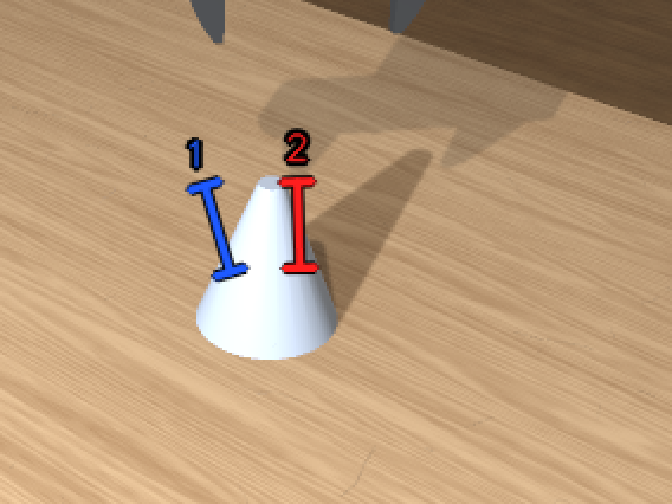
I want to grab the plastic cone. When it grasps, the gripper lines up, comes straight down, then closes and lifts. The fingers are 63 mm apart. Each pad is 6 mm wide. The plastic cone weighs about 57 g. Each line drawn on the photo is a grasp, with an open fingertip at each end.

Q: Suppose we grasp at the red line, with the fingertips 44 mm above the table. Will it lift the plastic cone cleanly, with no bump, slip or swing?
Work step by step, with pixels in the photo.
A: Open fingertips: (299, 267) and (297, 181)
Way in: clear.
The fingers overlap it by 10 mm from their tips.
They meet a corner or a slope.
That's too steep for friction to hold.
Answer: No
